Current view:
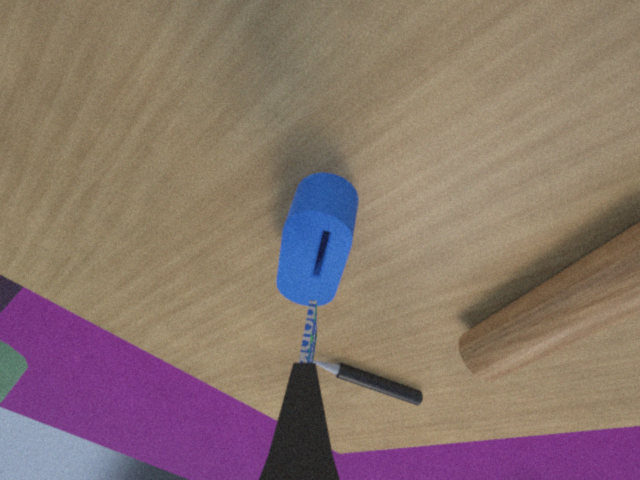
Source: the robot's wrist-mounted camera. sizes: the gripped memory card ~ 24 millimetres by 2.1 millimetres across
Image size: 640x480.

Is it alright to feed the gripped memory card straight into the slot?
Not yet. Swing the gripped memory card's tail end 2.5 degrees left and 4.9 degrees toward the camera, pivoting on its leading end. Turn it 8.0 degrees clockwise, as seen from its tail end. Move the gripped memory card 2.3 mm left. Then slide it straight in.

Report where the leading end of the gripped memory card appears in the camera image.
[313, 319]

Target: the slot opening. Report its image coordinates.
[320, 256]

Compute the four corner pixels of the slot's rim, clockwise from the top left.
[322, 231], [330, 233], [318, 277], [312, 276]

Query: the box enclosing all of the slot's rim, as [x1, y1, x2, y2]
[312, 231, 330, 277]

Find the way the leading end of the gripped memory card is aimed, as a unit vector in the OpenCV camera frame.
[0.14, -0.77, 0.62]

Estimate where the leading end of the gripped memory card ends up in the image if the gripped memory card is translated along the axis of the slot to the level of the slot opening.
[326, 257]

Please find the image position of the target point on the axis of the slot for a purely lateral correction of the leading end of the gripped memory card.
[306, 317]
